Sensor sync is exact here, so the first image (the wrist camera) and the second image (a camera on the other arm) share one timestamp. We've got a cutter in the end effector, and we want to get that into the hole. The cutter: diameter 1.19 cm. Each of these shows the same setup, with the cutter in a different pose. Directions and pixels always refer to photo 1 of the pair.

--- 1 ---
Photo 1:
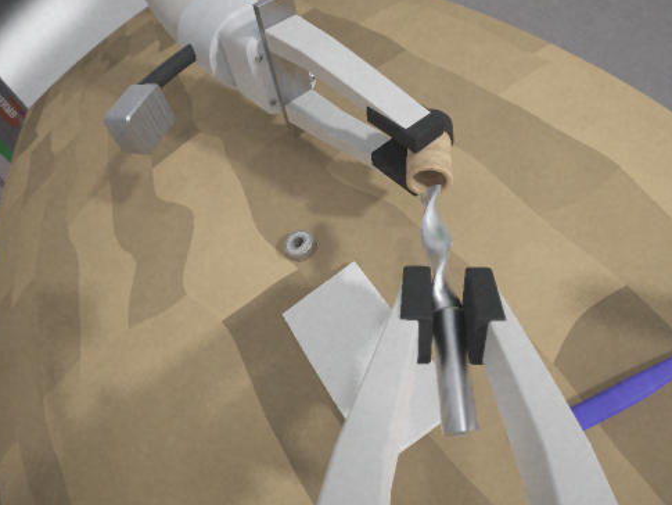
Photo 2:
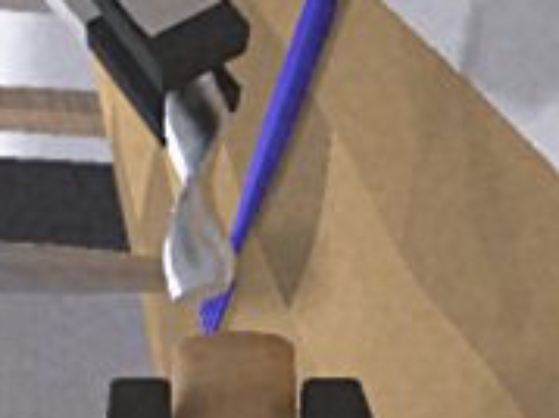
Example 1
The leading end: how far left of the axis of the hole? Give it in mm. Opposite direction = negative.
-0.4
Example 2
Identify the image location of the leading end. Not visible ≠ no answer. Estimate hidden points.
(430, 192)

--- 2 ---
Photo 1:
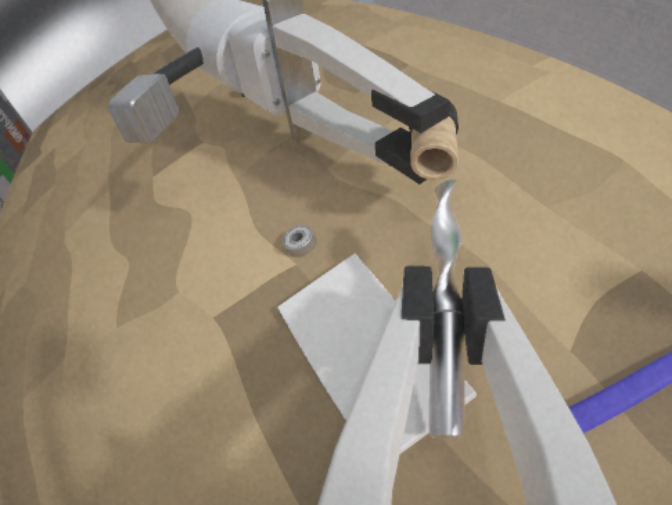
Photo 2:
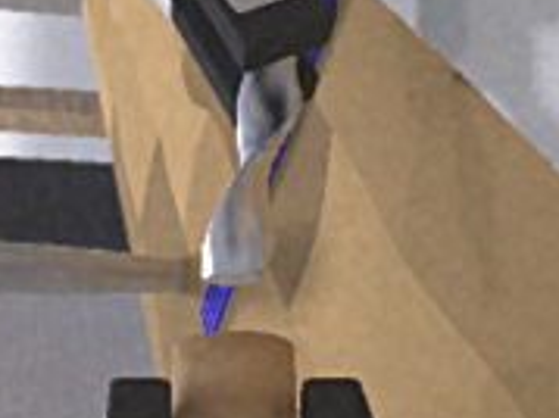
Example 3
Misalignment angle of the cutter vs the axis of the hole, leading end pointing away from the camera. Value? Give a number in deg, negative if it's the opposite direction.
-13
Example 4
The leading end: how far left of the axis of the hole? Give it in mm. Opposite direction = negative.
-4.2
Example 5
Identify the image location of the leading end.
(445, 185)

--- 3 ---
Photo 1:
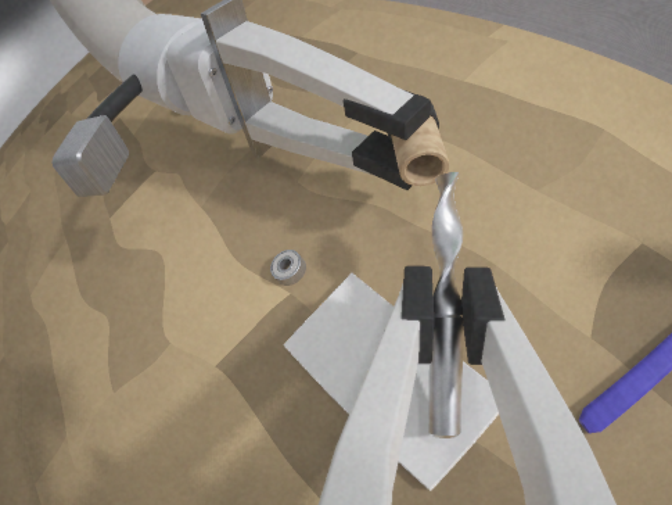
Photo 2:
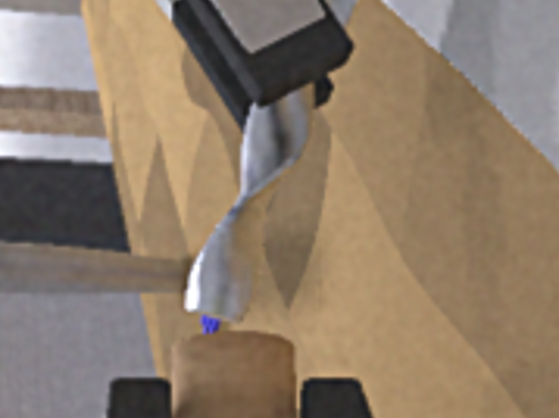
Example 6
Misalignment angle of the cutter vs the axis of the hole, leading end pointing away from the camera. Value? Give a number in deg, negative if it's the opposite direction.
-17
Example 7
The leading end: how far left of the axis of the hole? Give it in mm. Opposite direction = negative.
-7.6
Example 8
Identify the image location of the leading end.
(447, 176)
